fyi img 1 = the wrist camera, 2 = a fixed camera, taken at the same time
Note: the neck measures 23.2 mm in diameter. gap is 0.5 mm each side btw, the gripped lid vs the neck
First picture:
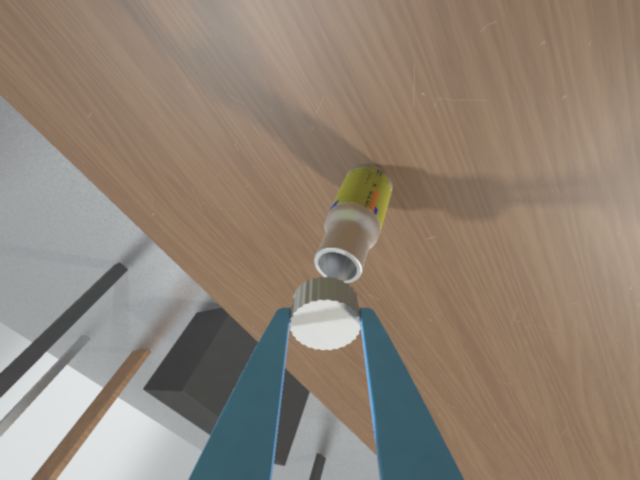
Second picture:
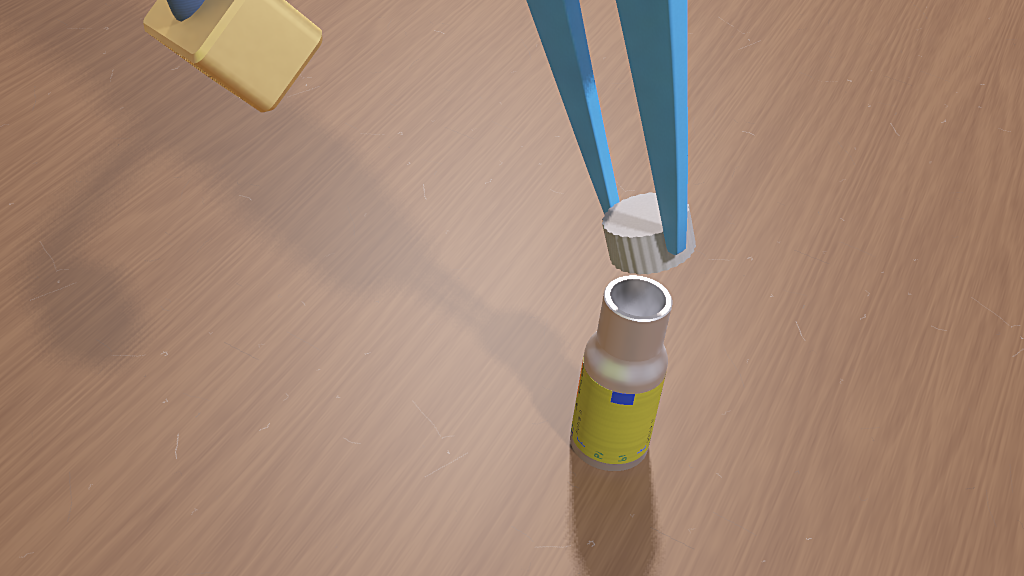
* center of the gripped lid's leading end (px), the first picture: (325,302)
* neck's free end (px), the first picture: (337,266)
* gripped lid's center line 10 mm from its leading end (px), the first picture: (325,319)
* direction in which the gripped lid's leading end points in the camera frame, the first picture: [0.01, -0.53, 0.85]
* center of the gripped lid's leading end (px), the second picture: (652,250)
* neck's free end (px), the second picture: (638,297)
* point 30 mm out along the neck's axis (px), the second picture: (652,226)
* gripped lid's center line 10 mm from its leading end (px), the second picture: (647,224)
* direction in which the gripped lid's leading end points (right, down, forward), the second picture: [0.23, 0.83, 0.51]
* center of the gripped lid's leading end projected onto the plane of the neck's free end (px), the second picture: (643,295)
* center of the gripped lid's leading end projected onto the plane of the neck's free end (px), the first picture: (337,270)
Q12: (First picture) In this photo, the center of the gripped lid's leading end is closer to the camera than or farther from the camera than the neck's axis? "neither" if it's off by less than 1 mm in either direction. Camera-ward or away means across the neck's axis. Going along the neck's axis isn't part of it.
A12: farther
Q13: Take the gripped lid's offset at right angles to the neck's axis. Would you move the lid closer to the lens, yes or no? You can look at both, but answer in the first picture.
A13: Yes
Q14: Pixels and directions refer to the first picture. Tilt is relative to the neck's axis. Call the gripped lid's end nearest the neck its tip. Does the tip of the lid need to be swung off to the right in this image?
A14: Yes.
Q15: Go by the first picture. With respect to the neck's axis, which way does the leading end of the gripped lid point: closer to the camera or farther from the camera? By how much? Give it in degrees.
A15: farther, 15 deg
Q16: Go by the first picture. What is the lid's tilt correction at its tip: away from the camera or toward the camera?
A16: The tip needs 15° toward the camera.
